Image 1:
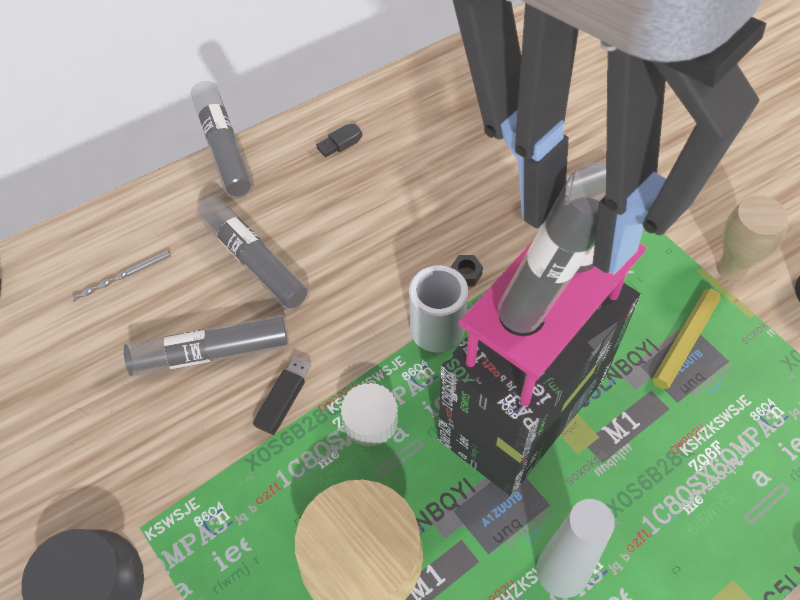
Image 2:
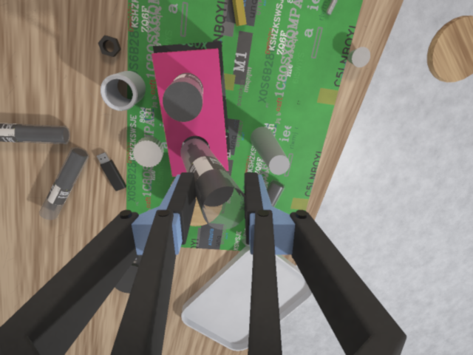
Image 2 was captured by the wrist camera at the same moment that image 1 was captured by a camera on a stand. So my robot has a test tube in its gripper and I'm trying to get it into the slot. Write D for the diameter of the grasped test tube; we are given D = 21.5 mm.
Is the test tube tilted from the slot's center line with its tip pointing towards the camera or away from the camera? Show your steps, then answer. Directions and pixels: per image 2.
Tip at [194, 152]
50 mm back along its center line: [205, 172]
If it were straight, that would be at [192, 178]
The difference has a component of 6.3 px towards the camera
At about 1.49 px/mm, that's 6.3 / 1.49 = 4.2 mm
Its back end leans asin(4.2 / 50) = 5° that way, so its tip points away from the camera
Answer: away
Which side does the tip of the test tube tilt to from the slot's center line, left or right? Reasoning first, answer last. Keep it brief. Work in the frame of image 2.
Tip at [194, 152]
50 mm back along its center line: [205, 172]
If it were straight, that would be at [192, 178]
The difference has a component of 12.8 px right
At about 1.63 px/mm, that's 12.8 / 1.63 = 7.9 mm
Its back end leans asin(7.9 / 50) = 9° that way, so its tip points left
Answer: left
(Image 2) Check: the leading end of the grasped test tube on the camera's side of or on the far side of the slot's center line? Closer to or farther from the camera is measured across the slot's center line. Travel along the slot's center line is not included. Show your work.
Image 2: tip at [194, 152], slot at [195, 149]
Image 1: tip at [519, 312], slot at [522, 315]
Let g be the gap along the axis, d the offset away from image 2's camera, and s the offset to the right in image 2
s ≈ -0.7 mm
In image 2 it looks 2.2 mm out along the axis: 0.31 g + 0.95 d = 2.2
In image 1 it looks 1.1 mm out along the axis: 0.5 g - 0.68 d - 0.53 s = 1.1
Solving: g = 3.2 mm, d = 1.3 mm
Answer: far side
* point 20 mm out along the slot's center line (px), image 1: [526, 293]
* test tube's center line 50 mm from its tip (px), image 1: [551, 261]
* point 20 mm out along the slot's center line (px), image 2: [195, 158]
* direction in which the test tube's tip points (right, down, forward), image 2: [-0.27, -0.33, 0.91]
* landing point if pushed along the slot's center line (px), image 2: [194, 150]
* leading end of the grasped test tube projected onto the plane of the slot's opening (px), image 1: [519, 316]
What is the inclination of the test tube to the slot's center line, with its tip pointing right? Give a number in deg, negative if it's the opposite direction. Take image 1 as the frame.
-10
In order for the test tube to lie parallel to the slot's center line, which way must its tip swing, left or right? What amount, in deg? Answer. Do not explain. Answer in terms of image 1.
right, 10 degrees
